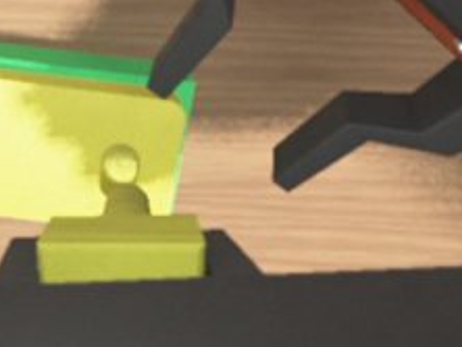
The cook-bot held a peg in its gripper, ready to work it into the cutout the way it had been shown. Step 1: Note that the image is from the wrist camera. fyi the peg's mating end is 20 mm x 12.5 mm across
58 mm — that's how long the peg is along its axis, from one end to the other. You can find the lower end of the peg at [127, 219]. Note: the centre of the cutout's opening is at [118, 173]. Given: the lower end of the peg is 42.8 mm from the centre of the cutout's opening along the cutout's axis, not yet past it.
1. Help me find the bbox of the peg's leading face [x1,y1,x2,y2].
[105, 184, 149, 251]
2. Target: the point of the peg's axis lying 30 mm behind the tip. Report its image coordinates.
[124, 260]
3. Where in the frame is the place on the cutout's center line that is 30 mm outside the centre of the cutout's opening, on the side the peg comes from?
[116, 206]
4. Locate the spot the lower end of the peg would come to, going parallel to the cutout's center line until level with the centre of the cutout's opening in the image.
[129, 168]
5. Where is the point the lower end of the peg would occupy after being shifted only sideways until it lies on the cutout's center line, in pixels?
[114, 224]
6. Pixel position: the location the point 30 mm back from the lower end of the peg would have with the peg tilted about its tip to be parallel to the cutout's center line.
[125, 272]
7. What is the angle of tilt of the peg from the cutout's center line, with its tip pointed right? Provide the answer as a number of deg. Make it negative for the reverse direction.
+1
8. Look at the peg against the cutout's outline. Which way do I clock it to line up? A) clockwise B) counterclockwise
A
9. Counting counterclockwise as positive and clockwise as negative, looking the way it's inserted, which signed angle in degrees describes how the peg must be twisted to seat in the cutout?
-8°
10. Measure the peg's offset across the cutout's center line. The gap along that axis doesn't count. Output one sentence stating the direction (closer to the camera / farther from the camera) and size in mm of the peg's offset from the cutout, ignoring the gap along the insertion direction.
The peg is 1.7 mm closer to the camera.
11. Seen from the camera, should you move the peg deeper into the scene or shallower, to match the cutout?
Deeper
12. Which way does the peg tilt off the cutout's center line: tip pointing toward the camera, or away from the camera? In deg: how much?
Away, 6°
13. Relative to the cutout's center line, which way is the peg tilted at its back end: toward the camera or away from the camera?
Toward
